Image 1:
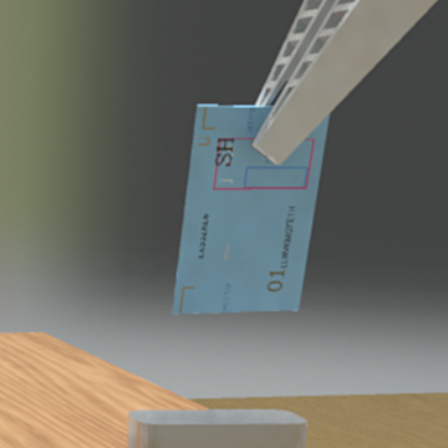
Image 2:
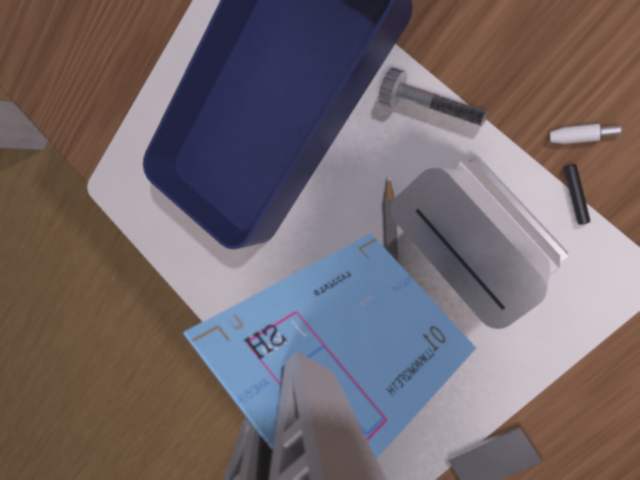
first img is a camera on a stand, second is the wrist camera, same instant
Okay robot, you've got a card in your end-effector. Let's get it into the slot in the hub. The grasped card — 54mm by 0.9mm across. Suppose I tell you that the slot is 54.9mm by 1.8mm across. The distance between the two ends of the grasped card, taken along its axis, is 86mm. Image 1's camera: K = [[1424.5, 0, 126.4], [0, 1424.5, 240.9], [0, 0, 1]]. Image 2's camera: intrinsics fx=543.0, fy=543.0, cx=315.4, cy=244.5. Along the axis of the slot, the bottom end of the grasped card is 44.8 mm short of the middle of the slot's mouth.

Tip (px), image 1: (236, 311)
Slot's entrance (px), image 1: (225, 418)
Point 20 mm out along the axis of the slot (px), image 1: (227, 370)
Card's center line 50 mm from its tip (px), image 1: (252, 195)
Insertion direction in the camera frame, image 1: [-0.04, 1.00, 0.07]
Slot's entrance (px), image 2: (459, 258)
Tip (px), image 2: (421, 289)
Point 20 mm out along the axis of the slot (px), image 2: (450, 265)
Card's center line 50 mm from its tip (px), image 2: (338, 352)
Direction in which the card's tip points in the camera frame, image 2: [0.61, -0.30, 0.73]
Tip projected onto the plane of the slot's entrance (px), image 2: (446, 268)
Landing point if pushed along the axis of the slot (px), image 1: (230, 422)
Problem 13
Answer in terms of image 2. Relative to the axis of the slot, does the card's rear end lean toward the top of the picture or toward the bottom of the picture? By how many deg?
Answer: Down, 12 degrees
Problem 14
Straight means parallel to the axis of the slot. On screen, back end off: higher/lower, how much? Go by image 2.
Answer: Lower, 12°
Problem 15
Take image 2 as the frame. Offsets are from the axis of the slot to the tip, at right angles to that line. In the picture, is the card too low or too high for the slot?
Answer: It's too low in the picture.
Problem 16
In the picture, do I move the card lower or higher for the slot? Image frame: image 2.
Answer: Move it higher in the picture.
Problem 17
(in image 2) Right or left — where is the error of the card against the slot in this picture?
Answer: Left
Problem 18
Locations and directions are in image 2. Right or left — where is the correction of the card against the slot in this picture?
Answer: Right
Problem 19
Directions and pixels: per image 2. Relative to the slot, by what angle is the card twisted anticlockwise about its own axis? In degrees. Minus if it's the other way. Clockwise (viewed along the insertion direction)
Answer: 3
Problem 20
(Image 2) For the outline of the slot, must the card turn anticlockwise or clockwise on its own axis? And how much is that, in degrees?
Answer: Clockwise, 3 degrees
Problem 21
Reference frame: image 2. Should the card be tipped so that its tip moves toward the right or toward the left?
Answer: Its tip should move toward the left.
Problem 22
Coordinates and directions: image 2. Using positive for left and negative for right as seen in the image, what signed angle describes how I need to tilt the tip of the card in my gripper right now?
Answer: 14°
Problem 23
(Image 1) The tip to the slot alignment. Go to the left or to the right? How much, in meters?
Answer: Left, 0.002 m
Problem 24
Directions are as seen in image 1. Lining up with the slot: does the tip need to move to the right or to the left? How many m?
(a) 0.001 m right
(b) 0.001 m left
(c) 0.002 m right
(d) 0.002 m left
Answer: d
